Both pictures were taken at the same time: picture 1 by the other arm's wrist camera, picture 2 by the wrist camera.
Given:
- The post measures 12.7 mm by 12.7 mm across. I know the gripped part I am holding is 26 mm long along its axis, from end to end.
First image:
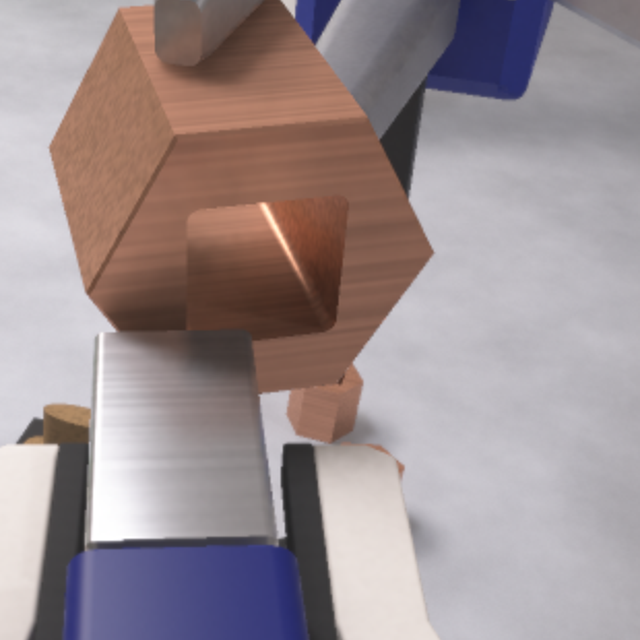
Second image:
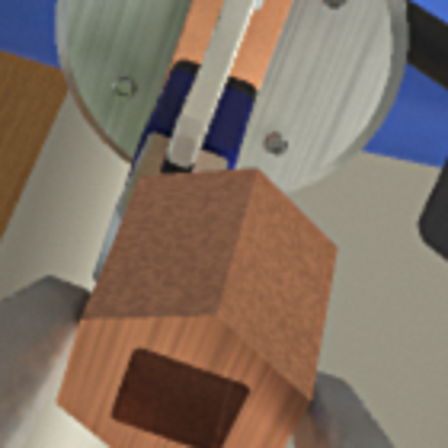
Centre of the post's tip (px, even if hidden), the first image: [173, 383]
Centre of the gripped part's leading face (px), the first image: [265, 274]
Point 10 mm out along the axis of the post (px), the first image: [170, 315]
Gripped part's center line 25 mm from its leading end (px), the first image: [199, 137]
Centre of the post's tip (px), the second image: [146, 264]
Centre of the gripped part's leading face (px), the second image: [223, 252]
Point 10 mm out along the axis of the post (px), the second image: [130, 306]
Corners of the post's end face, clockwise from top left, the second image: [119, 217], [196, 246], [172, 308], [97, 281]
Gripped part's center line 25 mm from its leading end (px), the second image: [179, 397]
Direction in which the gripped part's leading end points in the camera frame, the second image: [0.17, -0.54, 0.83]
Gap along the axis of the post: 3.2 mm
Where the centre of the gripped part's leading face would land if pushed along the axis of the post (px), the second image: [226, 240]
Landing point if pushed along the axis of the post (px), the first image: [268, 296]
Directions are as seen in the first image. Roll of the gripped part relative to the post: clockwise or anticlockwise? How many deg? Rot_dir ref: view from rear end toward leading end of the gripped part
0.0°
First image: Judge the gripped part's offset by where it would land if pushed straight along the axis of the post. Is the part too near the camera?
Yes
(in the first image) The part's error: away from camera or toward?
Toward the camera.
